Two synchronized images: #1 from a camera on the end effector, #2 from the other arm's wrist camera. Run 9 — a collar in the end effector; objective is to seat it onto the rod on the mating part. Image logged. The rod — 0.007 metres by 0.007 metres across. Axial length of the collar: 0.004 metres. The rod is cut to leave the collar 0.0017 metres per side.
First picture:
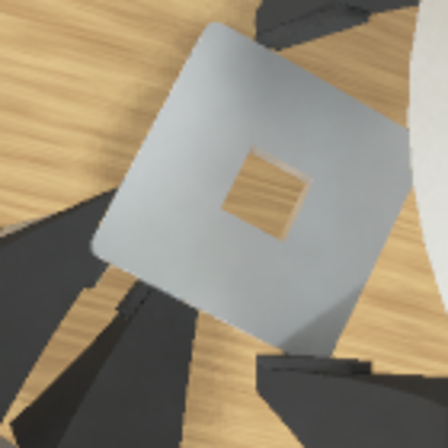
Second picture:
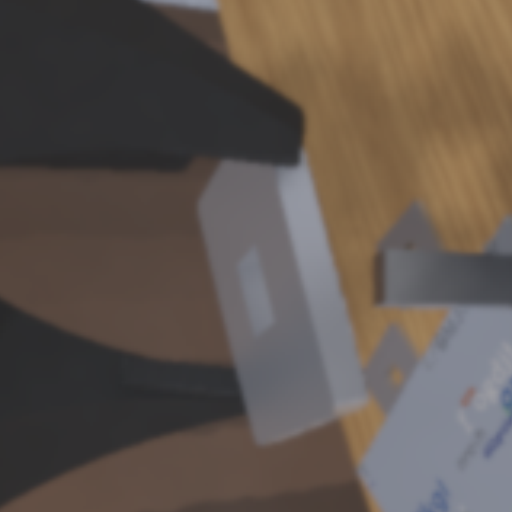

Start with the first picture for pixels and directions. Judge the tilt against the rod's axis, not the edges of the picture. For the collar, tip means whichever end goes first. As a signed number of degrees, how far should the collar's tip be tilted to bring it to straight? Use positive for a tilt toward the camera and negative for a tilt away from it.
+15°
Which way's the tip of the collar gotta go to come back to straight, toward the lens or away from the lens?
Toward
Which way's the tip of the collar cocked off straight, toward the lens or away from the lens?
Away
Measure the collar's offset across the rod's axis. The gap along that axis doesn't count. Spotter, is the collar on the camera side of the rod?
No
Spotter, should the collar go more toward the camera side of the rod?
Yes
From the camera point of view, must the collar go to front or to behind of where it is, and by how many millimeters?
To front, 2.6 mm
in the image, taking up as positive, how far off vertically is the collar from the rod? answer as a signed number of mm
+3.8 mm
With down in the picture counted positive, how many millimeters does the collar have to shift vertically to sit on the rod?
3.8 mm
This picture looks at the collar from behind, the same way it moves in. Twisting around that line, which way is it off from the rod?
Counterclockwise.
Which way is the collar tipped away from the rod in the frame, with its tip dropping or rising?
dropping
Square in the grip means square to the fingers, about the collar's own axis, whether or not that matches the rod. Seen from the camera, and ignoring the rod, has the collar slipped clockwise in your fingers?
Yes
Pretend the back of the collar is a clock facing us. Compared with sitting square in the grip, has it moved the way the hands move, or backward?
It has moved the way the hands move, 27°.
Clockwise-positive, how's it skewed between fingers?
+27°
